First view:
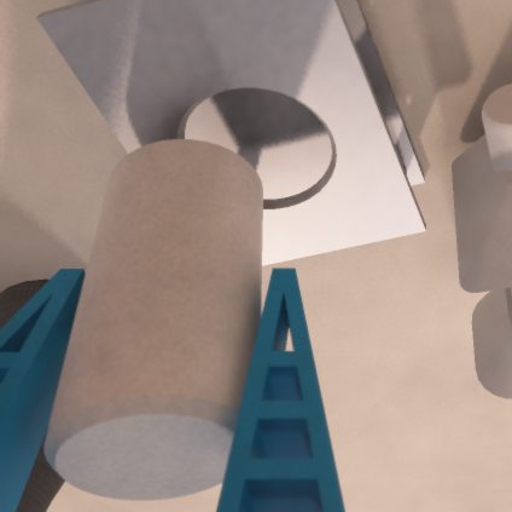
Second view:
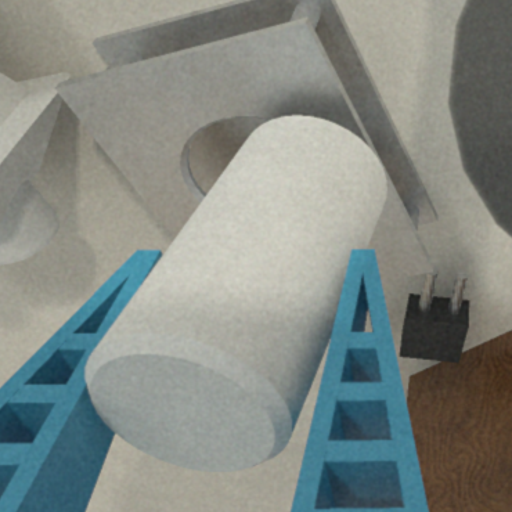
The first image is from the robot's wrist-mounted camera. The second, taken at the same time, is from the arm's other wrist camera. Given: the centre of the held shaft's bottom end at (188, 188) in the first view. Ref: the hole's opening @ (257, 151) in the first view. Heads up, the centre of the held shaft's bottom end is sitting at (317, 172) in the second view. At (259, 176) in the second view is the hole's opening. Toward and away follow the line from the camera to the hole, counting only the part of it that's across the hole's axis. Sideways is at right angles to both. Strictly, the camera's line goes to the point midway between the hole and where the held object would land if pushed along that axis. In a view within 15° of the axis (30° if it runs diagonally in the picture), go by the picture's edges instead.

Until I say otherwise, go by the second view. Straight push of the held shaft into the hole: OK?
No. Tilt the held shaft's tail end 9° right, pivoting on its leading end. Shift the held shaft 11 mm left and 10 mm farther from the camera. Then slide it straight in.
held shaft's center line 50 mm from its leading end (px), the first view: (157, 430)
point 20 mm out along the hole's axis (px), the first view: (238, 222)
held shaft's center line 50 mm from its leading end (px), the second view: (198, 388)
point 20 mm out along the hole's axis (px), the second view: (232, 249)
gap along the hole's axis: 5 mm
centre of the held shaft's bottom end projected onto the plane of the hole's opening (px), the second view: (321, 156)
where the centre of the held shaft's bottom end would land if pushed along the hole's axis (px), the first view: (193, 172)
